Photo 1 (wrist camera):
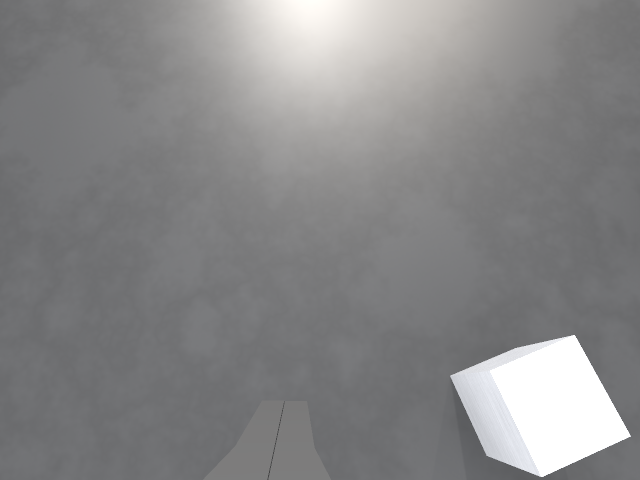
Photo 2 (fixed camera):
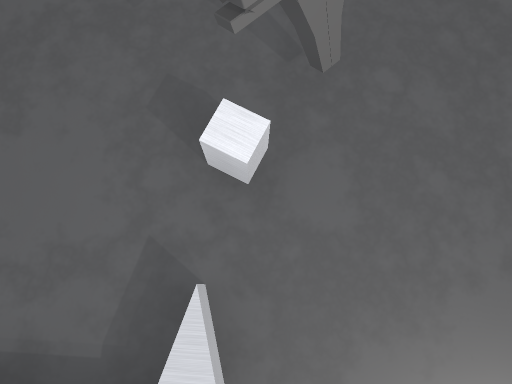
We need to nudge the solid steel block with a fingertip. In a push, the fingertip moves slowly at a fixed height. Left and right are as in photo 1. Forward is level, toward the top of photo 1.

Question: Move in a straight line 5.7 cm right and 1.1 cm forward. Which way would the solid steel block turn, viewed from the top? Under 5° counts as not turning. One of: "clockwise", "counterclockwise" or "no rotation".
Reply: clockwise

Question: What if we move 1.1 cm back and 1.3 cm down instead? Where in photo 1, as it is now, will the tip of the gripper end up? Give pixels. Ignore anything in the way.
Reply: (287, 455)

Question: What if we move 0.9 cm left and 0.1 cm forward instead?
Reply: (252, 413)

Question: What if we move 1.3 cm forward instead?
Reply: (285, 366)
